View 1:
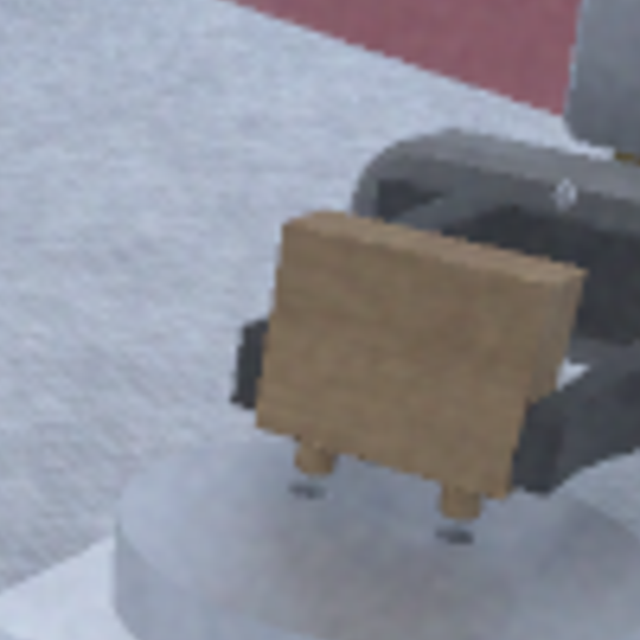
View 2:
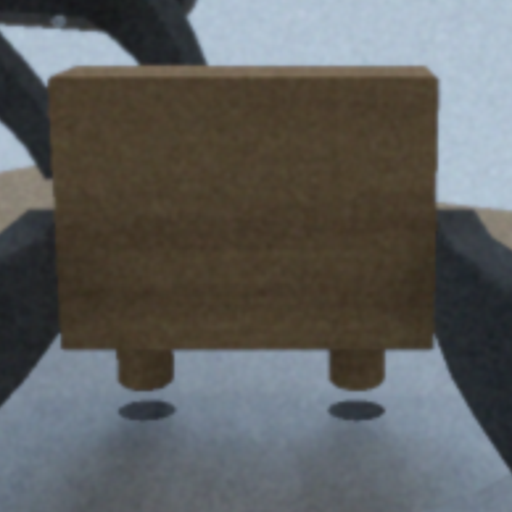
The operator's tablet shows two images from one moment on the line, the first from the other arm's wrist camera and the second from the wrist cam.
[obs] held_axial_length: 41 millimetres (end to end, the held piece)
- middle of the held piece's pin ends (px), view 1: [384, 491]
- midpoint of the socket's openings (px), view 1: [380, 512]
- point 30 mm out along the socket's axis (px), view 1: [414, 336]
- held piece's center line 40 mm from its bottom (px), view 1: [431, 248]
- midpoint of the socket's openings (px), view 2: [251, 410]
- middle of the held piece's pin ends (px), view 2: [251, 383]
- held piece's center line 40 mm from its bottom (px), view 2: [247, 75]
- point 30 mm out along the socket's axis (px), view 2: [248, 185]
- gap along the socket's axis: 4 mm
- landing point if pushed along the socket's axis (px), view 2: [251, 410]
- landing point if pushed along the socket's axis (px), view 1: [380, 512]
